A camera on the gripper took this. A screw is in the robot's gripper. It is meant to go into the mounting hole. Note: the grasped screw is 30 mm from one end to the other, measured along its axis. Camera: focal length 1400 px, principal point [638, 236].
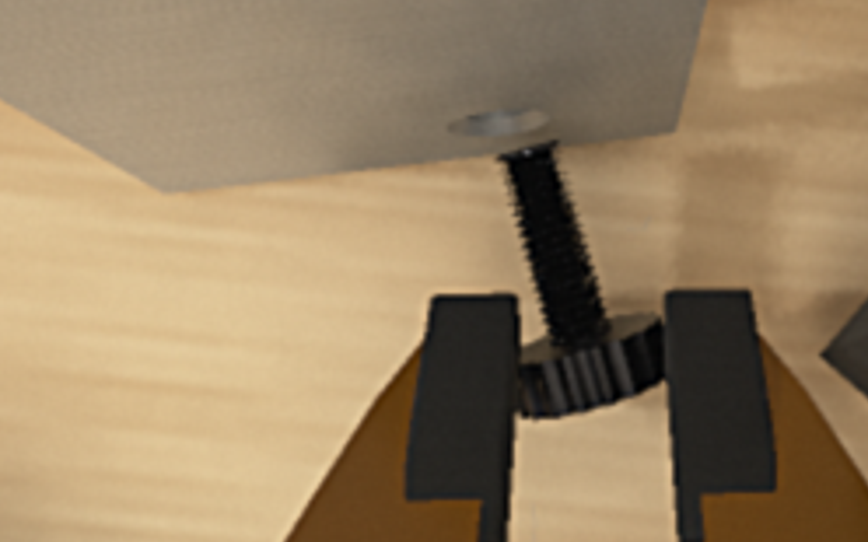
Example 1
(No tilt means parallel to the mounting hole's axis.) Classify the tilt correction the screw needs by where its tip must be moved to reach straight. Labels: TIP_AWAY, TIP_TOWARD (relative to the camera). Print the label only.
TIP_AWAY

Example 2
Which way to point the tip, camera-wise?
Away from the camera.

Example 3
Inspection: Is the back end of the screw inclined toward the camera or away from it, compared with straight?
The back end is inclined 14° away from the camera.

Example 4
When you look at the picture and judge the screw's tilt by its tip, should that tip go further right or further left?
The tip should go further right.

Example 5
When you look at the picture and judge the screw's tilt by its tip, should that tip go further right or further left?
The tip should go further right.

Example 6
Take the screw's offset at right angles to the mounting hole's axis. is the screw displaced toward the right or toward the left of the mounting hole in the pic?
toward the right

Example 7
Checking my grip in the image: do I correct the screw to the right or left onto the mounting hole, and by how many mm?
Left, 3 mm

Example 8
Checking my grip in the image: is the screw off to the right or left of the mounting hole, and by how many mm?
Right, 3 mm
